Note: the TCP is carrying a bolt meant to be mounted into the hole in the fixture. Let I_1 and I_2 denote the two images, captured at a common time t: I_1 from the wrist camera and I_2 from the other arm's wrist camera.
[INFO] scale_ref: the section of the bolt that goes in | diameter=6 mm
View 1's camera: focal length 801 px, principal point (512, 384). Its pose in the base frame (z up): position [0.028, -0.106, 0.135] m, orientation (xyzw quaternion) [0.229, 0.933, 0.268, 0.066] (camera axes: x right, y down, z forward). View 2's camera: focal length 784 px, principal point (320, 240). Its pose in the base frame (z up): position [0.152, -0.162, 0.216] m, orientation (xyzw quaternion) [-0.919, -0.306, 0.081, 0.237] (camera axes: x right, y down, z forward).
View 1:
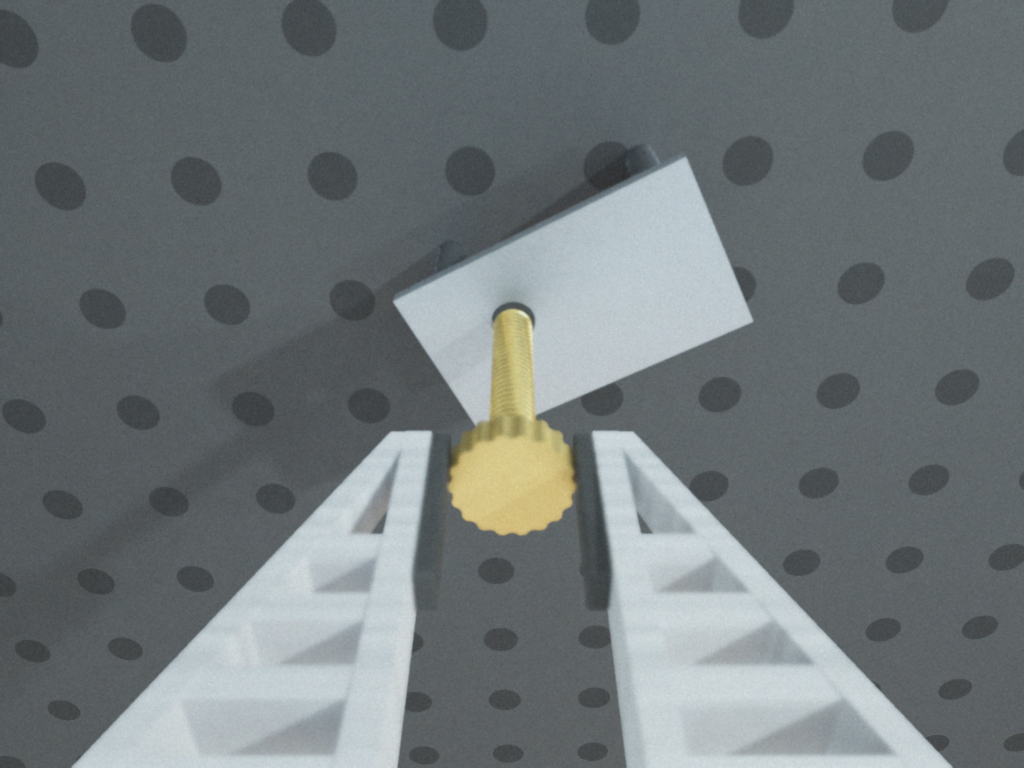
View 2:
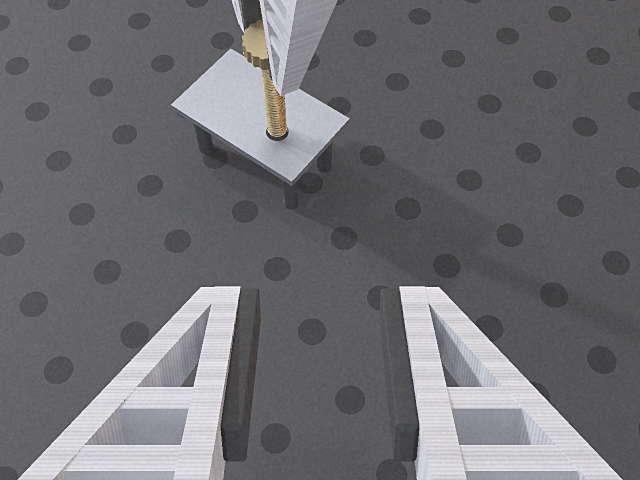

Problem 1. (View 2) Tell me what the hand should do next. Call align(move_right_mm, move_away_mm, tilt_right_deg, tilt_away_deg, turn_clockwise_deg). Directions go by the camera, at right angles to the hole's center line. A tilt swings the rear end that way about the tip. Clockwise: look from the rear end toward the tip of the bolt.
align(0.0, 0.1, 0, 0, 0)
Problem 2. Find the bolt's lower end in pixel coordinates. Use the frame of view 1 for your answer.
(512, 325)
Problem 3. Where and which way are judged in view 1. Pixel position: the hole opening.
(513, 321)
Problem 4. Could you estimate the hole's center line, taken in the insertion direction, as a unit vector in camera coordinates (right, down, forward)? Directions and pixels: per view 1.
[0.00, -0.53, 0.85]
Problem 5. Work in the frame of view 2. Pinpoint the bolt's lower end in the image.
(277, 129)
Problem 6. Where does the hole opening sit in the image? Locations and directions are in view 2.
(277, 131)
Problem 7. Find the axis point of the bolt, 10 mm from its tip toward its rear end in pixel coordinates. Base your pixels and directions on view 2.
(275, 108)
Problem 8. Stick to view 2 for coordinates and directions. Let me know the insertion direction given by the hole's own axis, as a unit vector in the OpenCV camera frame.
[0.00, 0.49, 0.87]
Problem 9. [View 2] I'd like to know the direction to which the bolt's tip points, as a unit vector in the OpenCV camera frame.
[0.00, 0.48, 0.88]
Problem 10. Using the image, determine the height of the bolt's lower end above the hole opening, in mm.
1
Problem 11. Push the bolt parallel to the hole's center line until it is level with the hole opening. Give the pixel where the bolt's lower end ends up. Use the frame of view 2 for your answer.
(277, 131)
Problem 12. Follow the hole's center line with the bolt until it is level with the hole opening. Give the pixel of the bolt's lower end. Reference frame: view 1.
(512, 321)
